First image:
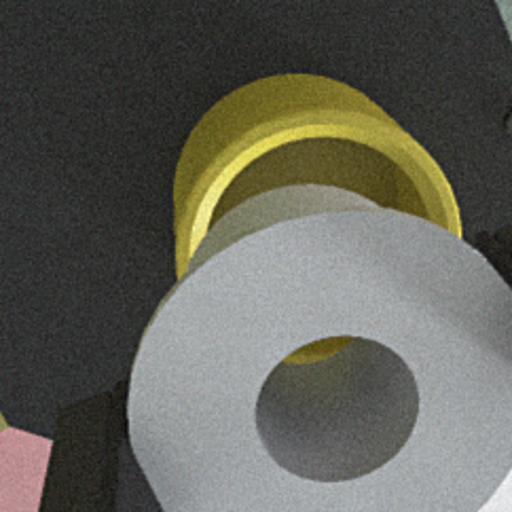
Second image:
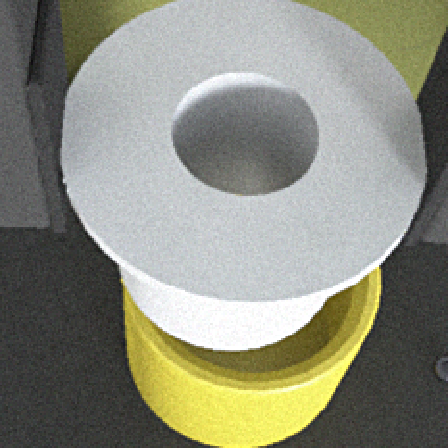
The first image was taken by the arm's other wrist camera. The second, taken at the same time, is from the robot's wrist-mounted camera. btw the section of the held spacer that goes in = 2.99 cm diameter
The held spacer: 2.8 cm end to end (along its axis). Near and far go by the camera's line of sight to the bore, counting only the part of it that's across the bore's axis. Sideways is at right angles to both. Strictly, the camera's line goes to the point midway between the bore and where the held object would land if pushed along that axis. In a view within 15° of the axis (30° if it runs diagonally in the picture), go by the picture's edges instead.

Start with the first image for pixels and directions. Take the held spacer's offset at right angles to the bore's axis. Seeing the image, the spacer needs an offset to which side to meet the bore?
The right
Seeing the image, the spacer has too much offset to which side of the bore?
The left
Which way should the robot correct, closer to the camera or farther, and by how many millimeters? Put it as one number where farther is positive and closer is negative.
-1.3 mm
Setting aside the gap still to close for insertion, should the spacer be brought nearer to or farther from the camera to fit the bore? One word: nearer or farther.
nearer
